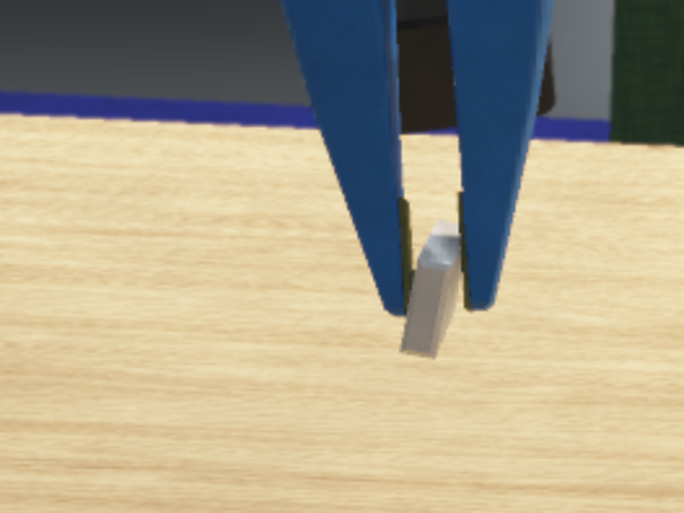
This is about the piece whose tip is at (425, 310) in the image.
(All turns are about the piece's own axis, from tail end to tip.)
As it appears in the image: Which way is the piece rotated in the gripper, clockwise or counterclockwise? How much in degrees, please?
clockwise, 16 degrees
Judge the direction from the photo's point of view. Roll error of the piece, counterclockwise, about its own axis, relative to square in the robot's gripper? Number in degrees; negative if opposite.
-16
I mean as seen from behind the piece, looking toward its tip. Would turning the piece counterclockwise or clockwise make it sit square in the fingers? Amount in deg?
clockwise, 16 degrees
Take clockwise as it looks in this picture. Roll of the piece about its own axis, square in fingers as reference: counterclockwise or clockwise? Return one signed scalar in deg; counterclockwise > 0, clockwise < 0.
-16
